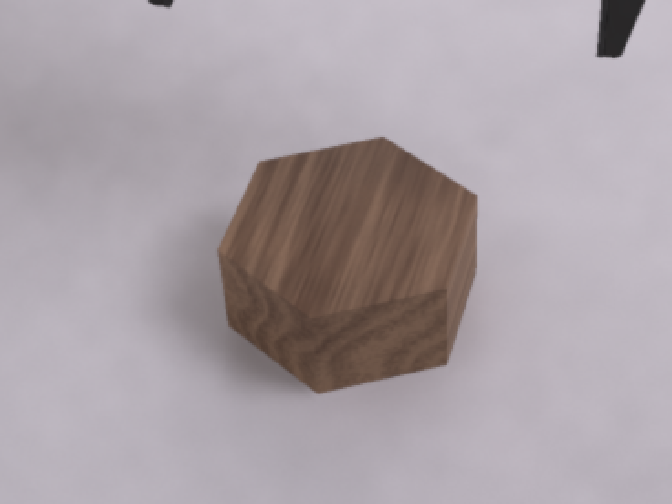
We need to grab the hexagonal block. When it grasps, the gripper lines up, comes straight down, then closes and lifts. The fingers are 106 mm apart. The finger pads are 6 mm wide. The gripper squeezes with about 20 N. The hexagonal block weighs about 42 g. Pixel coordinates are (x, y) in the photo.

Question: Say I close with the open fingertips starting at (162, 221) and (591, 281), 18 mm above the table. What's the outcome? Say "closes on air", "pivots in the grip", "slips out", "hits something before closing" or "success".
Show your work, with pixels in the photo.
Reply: Way in: clear.
The fingers overlap it by 8 mm from their tips.
Width at the pads: 54 mm
Once gripped, the pads press on it head-on.
Weight: about 42 g
Center of mass: (351, 261), 1 mm horizontally from the middle of where it's gripped
The pads can hold that.
Answer: success
